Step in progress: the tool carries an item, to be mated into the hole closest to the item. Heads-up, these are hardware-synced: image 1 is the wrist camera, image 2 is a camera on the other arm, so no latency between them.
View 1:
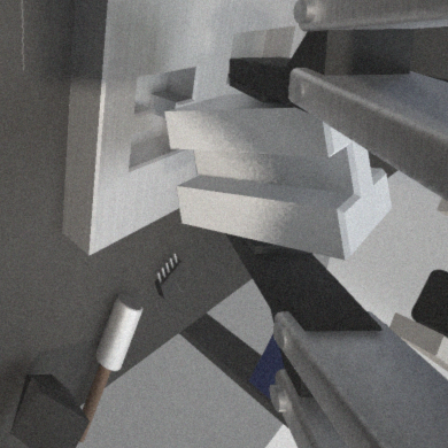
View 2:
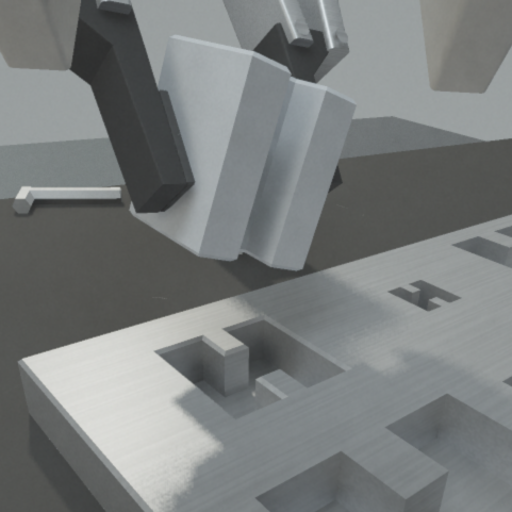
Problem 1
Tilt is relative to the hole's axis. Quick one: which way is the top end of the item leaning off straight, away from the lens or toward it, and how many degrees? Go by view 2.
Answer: Away from the lens, 11°
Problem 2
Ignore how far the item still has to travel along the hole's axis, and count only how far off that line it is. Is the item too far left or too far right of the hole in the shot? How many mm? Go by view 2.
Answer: Left, 9.4 mm
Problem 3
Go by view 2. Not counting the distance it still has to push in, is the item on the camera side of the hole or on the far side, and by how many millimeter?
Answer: On the far side, 12.8 mm.
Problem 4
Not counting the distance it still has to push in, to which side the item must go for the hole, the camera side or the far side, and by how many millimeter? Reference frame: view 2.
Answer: To the camera side, 12.8 mm.
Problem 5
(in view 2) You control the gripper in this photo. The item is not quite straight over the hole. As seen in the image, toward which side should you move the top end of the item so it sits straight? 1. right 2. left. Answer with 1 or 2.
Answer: 2
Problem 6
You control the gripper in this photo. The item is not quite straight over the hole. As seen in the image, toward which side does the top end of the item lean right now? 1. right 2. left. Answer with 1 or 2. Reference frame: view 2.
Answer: 1
